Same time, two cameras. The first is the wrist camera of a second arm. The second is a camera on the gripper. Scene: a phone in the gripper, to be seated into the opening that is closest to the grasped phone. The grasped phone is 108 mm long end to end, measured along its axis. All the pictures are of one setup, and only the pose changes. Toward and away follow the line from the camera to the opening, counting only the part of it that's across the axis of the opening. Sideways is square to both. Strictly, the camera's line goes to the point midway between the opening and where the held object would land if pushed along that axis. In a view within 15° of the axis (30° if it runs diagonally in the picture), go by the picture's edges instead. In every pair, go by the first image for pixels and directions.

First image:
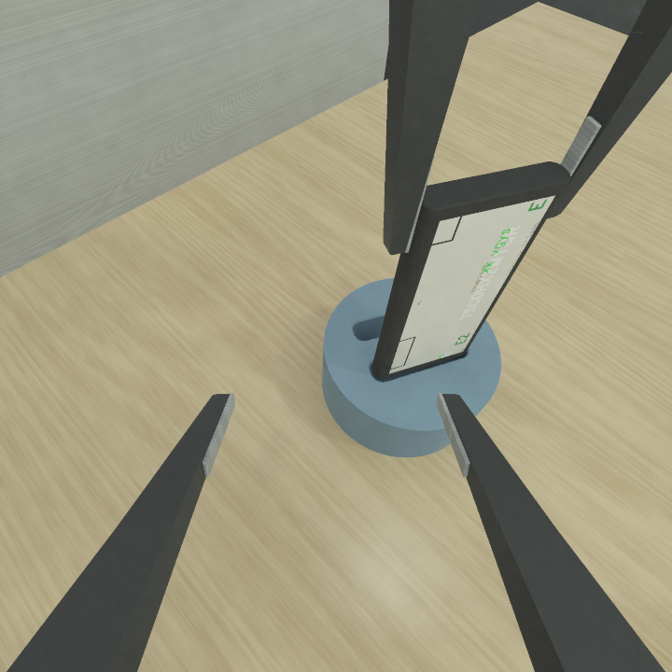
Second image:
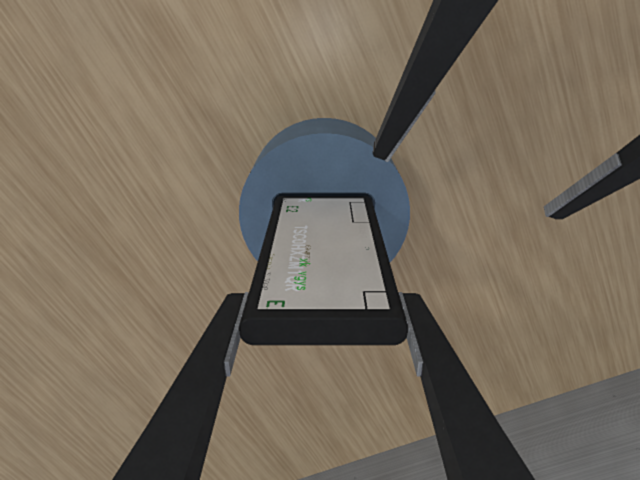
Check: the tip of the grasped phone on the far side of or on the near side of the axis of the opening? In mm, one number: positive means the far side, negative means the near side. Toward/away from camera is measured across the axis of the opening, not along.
0.0

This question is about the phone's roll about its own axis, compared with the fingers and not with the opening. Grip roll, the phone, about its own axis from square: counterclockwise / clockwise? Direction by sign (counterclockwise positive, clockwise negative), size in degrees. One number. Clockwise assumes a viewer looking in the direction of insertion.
0.0

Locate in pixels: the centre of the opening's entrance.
(419, 358)

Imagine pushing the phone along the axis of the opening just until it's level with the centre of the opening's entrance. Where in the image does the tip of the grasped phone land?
(419, 358)

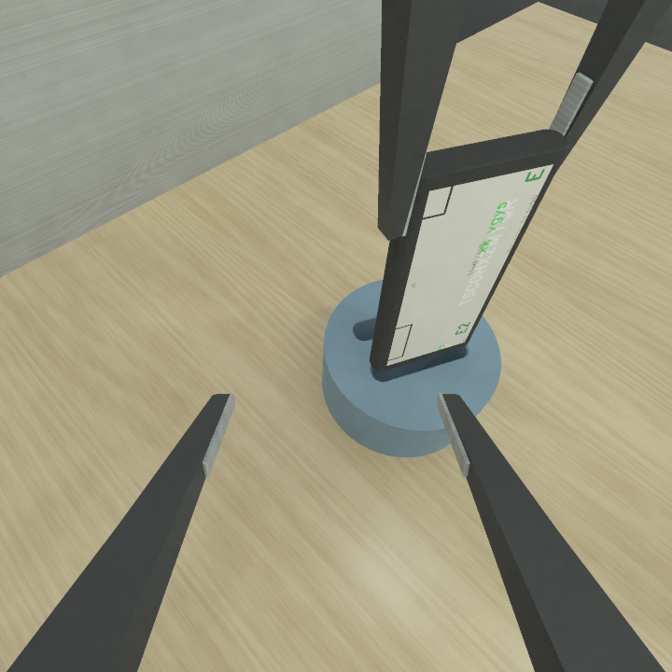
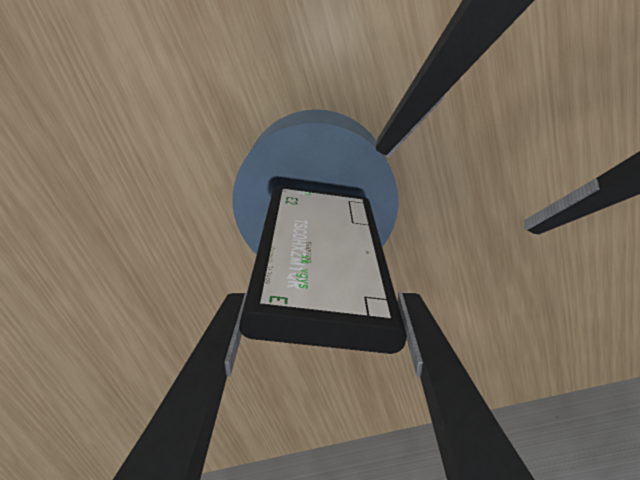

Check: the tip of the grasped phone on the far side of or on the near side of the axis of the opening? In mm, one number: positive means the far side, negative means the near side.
-1.8

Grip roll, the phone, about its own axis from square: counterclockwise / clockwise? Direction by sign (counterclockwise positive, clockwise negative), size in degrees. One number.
-8.6

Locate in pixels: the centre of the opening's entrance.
(419, 358)

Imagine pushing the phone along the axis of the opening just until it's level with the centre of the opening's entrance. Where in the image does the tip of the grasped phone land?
(415, 359)

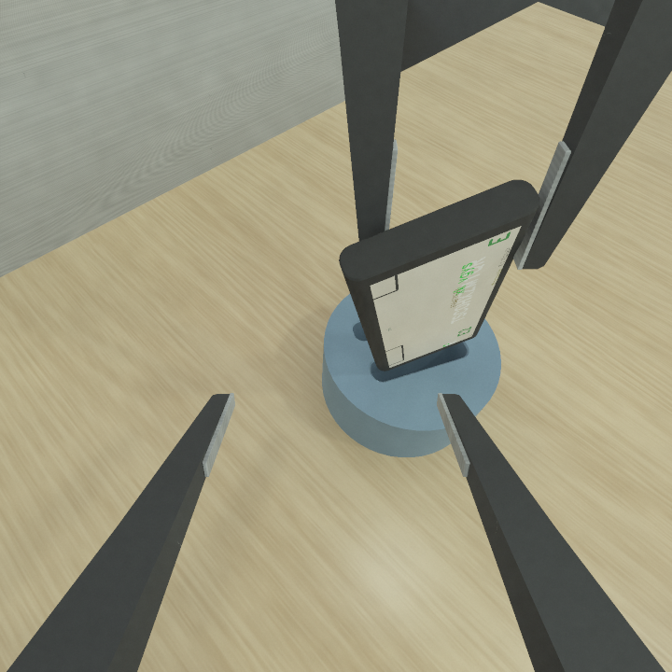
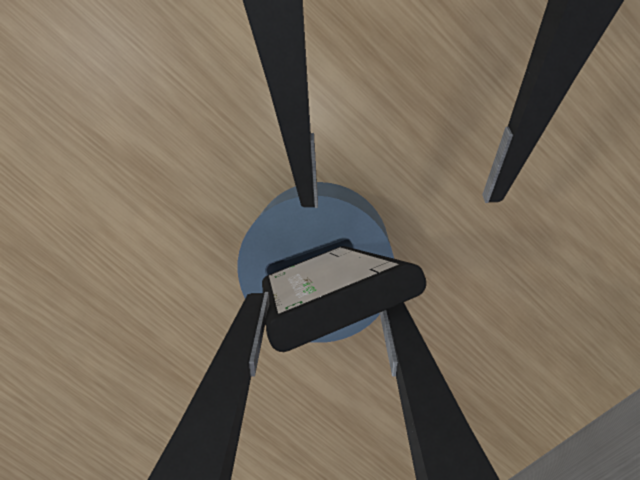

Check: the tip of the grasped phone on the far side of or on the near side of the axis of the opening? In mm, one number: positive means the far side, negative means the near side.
0.1

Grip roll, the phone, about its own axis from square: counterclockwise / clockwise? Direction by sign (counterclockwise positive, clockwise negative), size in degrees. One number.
20.8

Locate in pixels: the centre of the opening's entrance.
(419, 358)

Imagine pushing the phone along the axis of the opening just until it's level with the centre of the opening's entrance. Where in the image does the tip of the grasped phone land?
(419, 358)

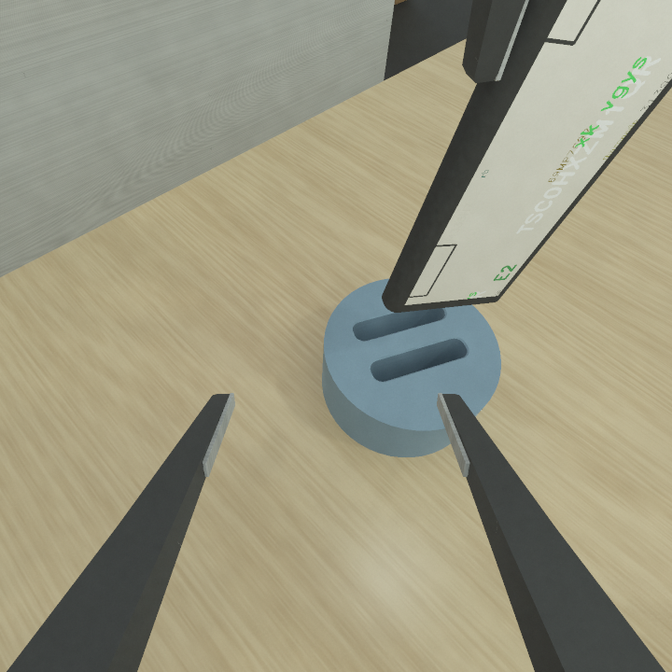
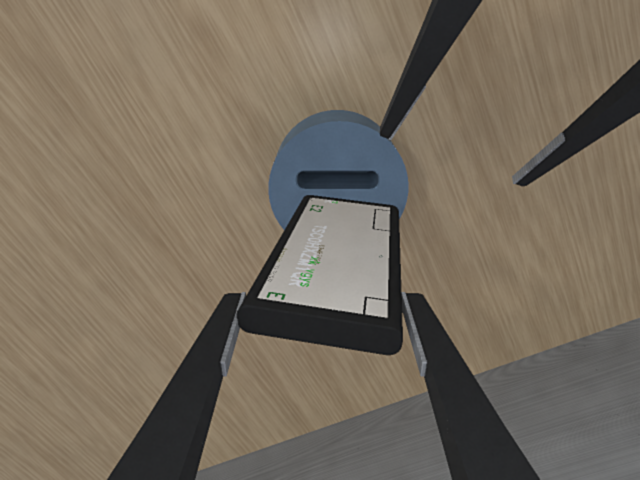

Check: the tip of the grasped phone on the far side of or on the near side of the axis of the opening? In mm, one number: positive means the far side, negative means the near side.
-5.1

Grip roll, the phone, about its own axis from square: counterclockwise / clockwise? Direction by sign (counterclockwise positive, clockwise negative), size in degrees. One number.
-4.5

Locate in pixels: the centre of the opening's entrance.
(419, 358)

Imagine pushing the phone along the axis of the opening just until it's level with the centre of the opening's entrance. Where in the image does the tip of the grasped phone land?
(413, 364)
